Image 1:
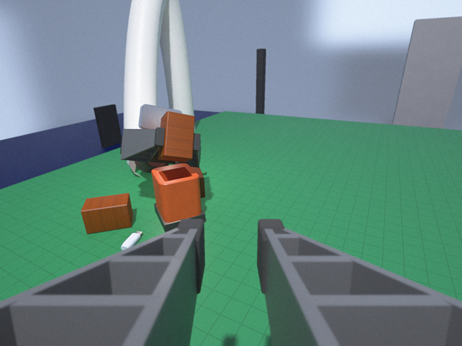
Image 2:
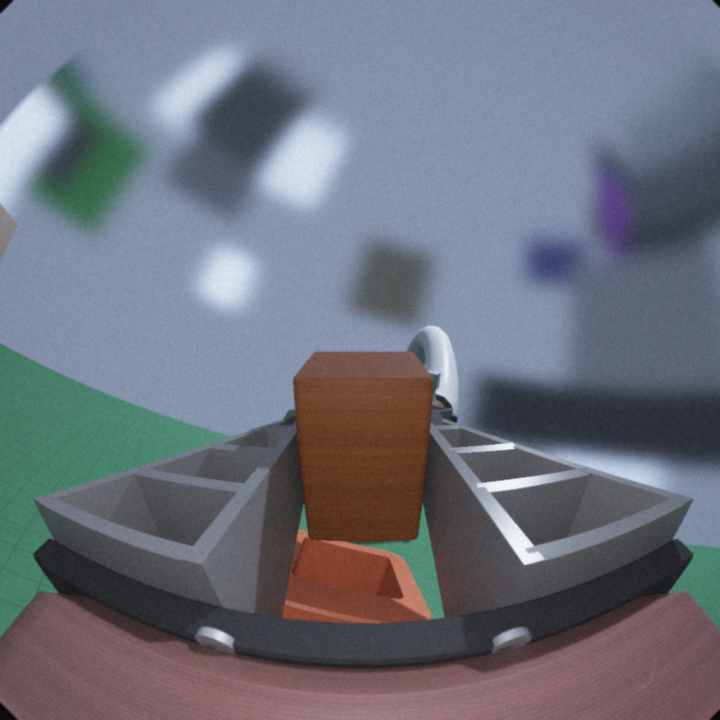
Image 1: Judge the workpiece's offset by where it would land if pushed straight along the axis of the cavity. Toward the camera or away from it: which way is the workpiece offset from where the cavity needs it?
Toward
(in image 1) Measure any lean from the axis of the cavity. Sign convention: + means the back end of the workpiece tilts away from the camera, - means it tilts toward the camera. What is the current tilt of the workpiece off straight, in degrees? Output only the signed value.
+28.1
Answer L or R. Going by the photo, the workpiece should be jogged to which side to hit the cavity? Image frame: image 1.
L
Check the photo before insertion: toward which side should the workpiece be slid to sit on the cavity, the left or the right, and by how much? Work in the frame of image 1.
The left, 1.4 mm
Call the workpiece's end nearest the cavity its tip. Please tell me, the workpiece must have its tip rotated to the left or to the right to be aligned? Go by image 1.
To the right.
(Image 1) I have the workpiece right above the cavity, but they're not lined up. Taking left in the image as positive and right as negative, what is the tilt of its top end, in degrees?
-9.8°
